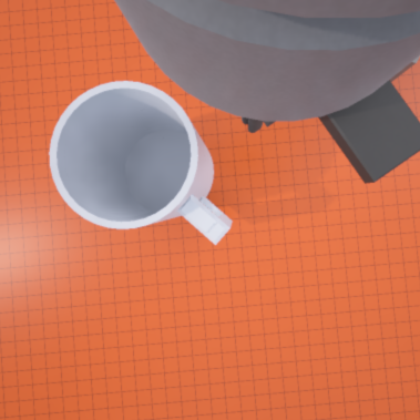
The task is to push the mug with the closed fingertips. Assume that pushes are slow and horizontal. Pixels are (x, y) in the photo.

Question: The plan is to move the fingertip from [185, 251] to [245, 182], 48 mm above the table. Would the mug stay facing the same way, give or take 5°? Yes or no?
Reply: No
